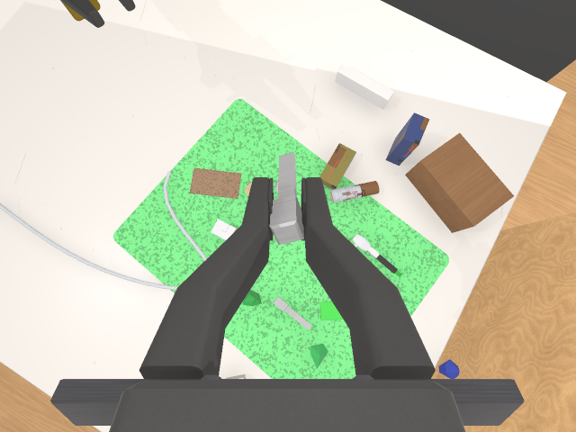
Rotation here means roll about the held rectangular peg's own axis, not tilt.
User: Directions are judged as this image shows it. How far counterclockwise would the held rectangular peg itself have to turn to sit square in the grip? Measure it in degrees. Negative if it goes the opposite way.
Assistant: -18

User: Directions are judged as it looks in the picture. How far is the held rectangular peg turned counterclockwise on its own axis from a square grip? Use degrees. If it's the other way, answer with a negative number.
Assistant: 18

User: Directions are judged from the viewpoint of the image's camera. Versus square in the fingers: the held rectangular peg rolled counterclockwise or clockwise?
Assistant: Counterclockwise
